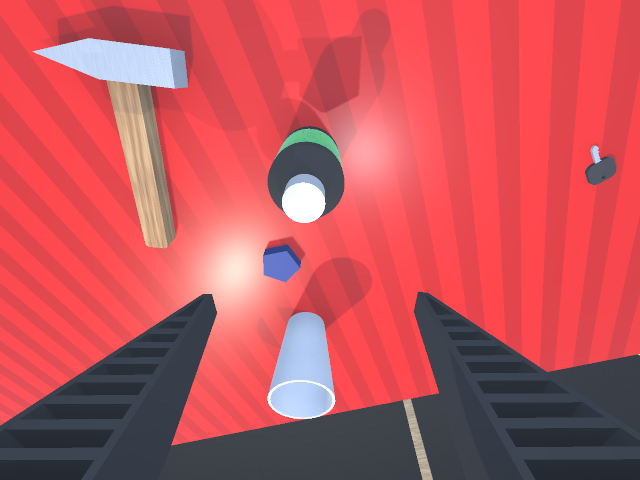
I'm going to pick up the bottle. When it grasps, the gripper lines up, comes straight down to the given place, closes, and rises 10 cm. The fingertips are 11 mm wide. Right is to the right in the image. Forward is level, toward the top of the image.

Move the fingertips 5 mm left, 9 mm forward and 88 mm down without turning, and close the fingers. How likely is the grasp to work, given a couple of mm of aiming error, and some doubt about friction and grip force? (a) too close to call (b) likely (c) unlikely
b

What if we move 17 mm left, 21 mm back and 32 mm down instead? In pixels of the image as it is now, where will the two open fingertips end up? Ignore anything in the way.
[210, 290] and [361, 288]

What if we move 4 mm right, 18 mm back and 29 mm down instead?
[247, 290] and [402, 289]

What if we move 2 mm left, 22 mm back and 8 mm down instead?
[226, 326] and [399, 324]

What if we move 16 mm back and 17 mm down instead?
[231, 304] and [400, 302]

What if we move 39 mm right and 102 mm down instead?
[314, 205] and [428, 203]

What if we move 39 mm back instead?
[229, 363] and [401, 362]

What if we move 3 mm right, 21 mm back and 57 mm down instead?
[256, 264] and [388, 263]

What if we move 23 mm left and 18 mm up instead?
[134, 338] and [364, 336]
